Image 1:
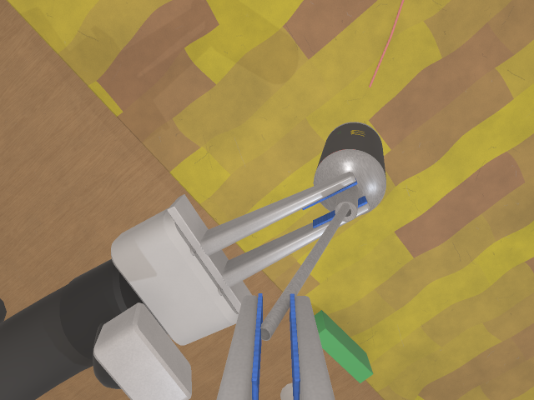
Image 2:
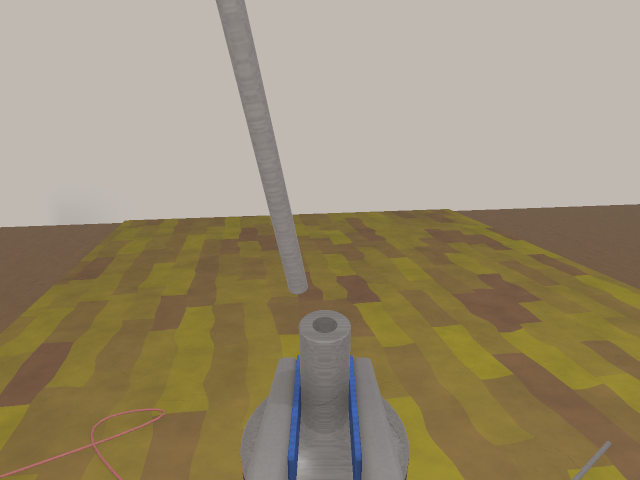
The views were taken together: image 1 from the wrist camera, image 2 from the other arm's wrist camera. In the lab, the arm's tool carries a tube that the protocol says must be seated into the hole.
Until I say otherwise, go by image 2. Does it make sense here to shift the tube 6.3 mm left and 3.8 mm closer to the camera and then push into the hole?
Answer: No. That move goes the wrong way. Tilt the tube's back end 9° right and 6° farther from the camera, pivoting on its leading end. Move the tube 6.3 mm right and 3.8 mm closer to the camera. Then slide it straight in.
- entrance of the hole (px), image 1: (346, 212)
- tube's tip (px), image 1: (345, 206)
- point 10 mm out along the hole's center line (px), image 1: (345, 219)
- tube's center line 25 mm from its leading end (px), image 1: (334, 224)
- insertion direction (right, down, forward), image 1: [0.22, -0.41, 0.88]
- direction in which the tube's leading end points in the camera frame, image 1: [0.38, -0.33, 0.86]
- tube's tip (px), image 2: (298, 287)
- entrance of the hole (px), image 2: (324, 324)
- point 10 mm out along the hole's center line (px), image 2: (324, 291)
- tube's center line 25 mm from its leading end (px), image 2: (277, 199)
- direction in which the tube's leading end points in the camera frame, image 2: [0.15, 0.81, 0.57]
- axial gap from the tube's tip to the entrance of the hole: 8.5 mm
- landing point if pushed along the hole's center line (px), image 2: (299, 315)
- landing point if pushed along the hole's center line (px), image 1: (346, 200)
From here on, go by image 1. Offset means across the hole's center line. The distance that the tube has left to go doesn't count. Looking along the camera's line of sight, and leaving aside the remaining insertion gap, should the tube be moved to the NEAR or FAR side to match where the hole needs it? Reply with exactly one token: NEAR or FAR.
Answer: FAR
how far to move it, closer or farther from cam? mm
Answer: farther, 7.3 mm
